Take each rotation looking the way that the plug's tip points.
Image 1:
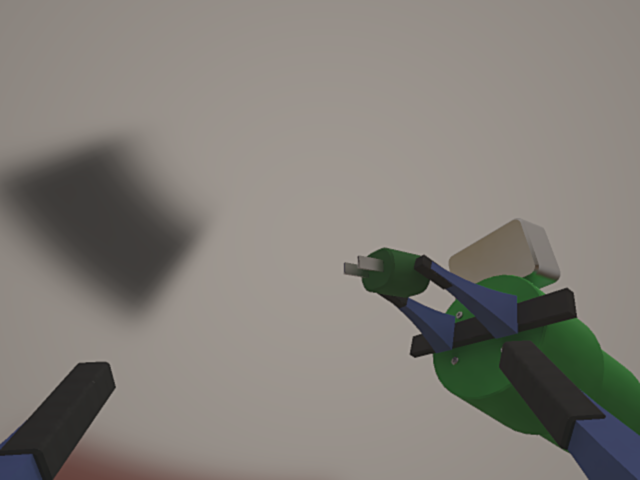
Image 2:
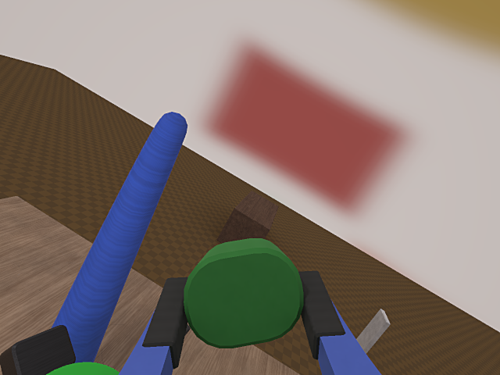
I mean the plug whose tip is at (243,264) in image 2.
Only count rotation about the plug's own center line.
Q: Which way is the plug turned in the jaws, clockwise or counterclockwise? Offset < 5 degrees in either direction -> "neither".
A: counterclockwise

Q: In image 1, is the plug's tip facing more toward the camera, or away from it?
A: toward

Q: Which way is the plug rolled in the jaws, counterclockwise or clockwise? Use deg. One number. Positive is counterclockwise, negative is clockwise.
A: +7
